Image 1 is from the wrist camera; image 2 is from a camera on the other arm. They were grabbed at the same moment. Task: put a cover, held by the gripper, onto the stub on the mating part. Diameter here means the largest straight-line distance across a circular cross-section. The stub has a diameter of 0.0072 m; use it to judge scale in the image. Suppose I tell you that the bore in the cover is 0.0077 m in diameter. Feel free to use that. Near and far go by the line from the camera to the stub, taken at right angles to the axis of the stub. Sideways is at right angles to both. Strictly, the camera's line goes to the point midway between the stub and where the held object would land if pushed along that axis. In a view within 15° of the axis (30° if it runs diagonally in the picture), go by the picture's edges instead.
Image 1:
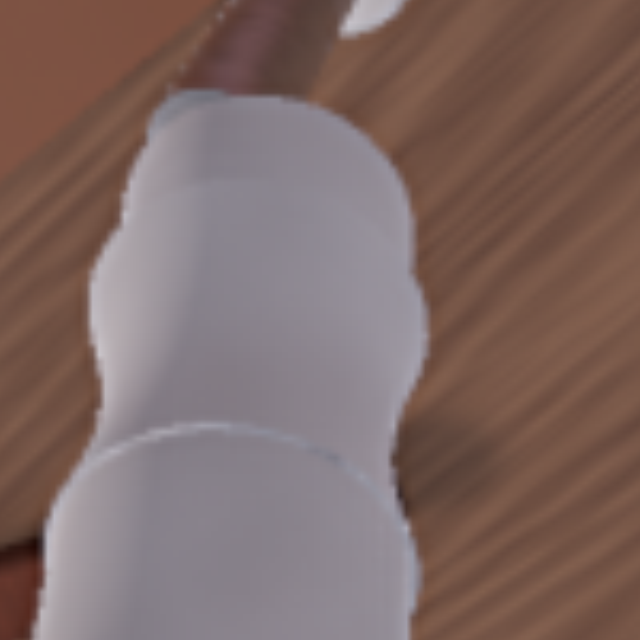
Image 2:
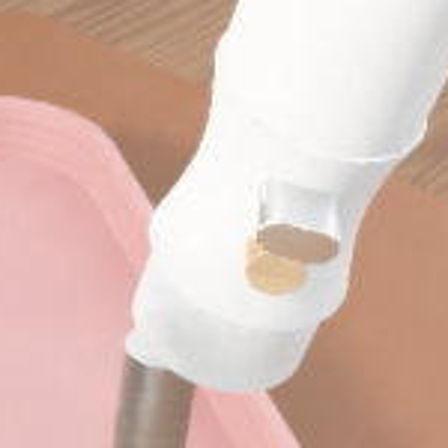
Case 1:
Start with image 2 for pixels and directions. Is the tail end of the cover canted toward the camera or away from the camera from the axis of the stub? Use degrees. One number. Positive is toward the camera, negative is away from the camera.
10
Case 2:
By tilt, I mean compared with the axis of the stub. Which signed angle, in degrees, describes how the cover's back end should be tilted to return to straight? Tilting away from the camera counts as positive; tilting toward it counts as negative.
+10°
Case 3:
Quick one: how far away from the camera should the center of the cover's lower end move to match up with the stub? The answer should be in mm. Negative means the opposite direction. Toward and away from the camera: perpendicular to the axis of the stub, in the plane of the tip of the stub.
1.0
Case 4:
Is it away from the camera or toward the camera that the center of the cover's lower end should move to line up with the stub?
away
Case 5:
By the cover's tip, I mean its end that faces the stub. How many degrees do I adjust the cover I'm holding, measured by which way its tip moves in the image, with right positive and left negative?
10°
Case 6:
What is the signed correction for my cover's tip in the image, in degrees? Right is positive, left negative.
10°
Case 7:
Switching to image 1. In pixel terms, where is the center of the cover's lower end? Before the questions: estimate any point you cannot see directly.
(269, 222)
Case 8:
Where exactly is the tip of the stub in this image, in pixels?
(208, 151)
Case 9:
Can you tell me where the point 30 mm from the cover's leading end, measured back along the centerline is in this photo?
(231, 582)
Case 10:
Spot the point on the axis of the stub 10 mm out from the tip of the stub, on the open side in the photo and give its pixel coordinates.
(171, 216)
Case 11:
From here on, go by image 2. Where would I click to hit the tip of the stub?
(163, 346)
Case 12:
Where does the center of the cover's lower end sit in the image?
(218, 327)
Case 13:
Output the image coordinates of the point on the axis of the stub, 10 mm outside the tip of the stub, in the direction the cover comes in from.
(177, 255)
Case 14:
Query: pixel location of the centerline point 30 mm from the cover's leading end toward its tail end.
(326, 78)
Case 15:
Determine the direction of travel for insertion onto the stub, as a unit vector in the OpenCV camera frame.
[-0.17, 0.86, 0.49]
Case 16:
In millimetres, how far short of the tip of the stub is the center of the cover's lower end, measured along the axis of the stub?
3.7 mm
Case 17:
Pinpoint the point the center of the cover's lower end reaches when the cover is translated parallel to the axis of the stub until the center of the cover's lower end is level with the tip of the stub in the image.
(212, 360)
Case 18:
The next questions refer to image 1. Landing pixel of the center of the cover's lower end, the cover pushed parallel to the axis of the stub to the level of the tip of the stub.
(281, 198)
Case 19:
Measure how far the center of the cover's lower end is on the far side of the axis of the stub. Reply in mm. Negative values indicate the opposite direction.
0.1
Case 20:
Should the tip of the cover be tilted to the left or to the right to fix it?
The tip should be tilted to the right.
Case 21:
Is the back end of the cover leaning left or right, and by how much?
Right, 12°
